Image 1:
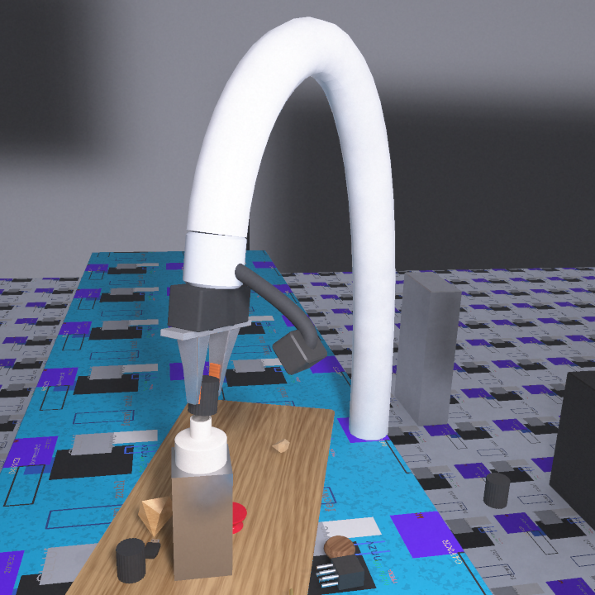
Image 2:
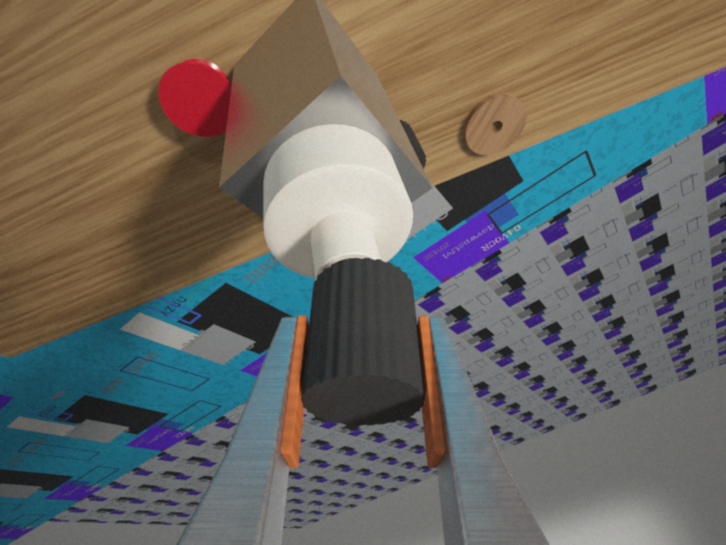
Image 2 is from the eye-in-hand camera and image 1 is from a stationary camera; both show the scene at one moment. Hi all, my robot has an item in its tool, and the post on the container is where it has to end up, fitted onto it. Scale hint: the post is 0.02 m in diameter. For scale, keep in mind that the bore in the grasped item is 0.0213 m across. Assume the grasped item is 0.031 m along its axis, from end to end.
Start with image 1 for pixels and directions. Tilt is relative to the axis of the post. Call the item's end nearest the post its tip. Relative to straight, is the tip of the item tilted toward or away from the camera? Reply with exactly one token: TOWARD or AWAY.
TOWARD

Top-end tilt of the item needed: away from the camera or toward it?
The top end needs tilting 9° toward the camera.

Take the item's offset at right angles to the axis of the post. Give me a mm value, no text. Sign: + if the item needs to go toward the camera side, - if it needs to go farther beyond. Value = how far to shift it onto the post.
-4.0

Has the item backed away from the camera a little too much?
No

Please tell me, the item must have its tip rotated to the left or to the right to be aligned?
To the right.

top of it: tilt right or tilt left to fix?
left

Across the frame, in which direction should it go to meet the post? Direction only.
left
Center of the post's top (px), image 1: [200, 417]
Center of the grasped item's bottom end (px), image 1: [202, 411]
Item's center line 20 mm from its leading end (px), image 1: [204, 390]
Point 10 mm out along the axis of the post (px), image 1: [200, 408]
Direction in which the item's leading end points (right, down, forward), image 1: [-0.09, 0.99, 0.13]
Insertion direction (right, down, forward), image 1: [-0.03, 0.96, 0.29]
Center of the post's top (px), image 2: [350, 277]
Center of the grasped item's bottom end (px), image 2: [363, 291]
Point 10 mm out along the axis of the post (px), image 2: [355, 304]
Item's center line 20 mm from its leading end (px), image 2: [363, 357]
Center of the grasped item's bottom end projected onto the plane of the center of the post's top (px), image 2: [357, 268]
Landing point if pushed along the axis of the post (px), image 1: [202, 419]
